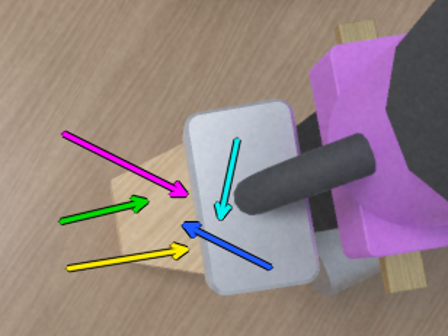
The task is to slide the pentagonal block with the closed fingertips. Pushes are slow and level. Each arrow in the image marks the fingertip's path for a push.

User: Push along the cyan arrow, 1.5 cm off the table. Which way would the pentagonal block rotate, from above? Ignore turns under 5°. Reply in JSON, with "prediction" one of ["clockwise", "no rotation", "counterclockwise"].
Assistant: {"prediction": "clockwise"}
